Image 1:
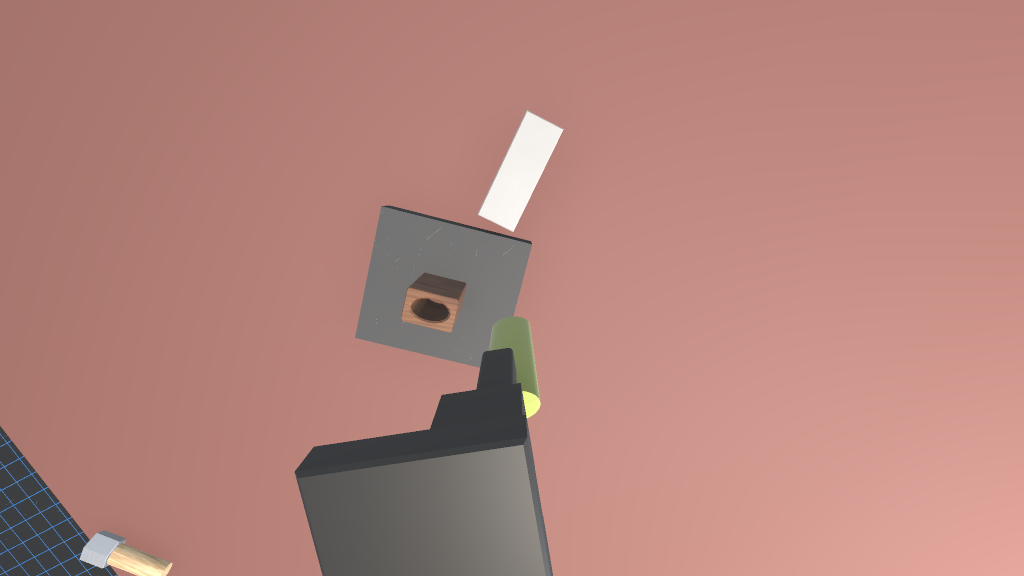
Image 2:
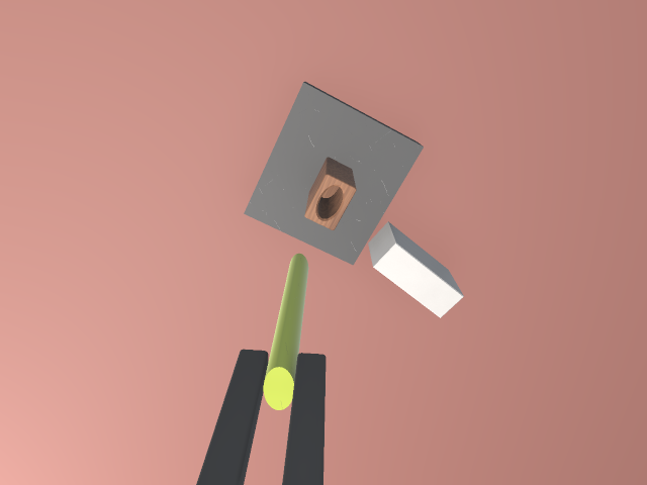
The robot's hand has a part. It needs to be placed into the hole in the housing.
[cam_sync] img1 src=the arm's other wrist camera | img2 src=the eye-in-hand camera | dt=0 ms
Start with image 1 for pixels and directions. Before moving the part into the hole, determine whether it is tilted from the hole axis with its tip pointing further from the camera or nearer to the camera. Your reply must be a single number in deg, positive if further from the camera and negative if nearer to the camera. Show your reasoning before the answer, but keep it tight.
If it were straight, the part would be seen about 16° from end-on
It's seen about 16° from end-on
Its tail end leans 16 - 16 = 0°
Answer: 0
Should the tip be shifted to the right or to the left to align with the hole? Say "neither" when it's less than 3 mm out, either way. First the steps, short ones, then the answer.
Tip at (511,327), hole at (429,310)
Gap along the axis ≈ 1.1 mm
Pushed straight in, it lands at (511,326)
Its miss has a component of 82.6 px to the right
Scale that way ≈ 1.86 px/mm
Offset = 82.6 / 1.86 = 44.4 mm
Answer: Left
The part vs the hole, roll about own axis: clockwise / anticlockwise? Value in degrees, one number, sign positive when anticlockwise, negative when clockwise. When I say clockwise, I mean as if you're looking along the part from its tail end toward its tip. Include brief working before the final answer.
Across its tip, its midline runs from (492,330) to (529,324)
Matched to the hole, that would run from (492,322) to (529,331)
So it's rolled about 23° anticlockwise
Answer: 23
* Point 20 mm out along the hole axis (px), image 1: (422,319)
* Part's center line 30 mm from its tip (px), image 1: (510,344)
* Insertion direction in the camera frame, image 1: [0.00, -0.19, 0.98]
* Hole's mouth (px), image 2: (330,203)
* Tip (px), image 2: (298,268)
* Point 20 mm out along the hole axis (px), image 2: (330,214)
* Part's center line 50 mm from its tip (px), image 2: (291,315)
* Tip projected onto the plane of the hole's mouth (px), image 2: (299,268)
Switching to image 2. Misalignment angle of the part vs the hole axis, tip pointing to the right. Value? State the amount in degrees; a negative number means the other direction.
0
